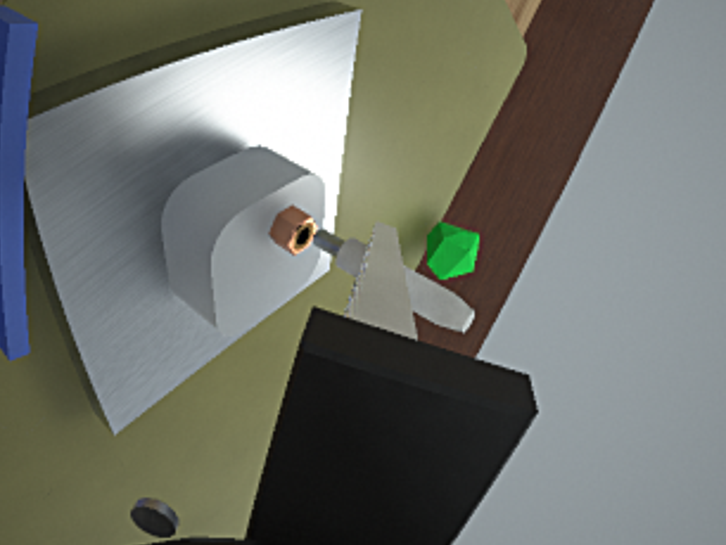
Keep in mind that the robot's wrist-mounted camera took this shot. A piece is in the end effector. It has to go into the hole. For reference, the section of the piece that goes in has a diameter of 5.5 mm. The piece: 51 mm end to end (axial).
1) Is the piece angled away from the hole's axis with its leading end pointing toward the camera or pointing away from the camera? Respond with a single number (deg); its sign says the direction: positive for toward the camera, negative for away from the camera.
-1
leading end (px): [316, 235]
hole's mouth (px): [303, 236]
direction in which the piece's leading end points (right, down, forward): [-0.83, -0.45, 0.32]
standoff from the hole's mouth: 2.9 mm
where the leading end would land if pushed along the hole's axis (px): [309, 231]
